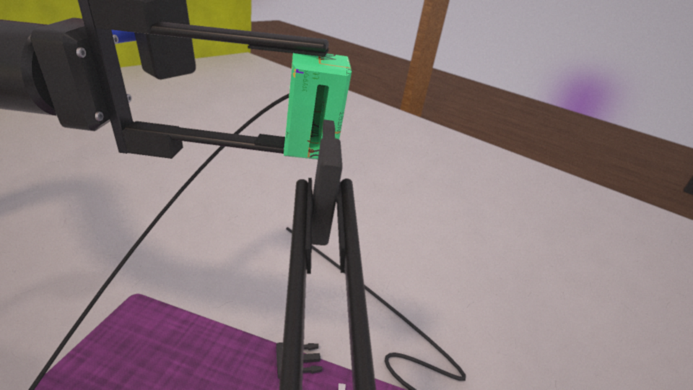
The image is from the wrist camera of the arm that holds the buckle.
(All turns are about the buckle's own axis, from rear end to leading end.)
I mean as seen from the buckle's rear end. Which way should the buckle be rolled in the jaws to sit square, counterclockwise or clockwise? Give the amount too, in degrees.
9 deg counterclockwise
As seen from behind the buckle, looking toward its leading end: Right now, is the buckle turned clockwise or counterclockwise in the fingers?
Clockwise
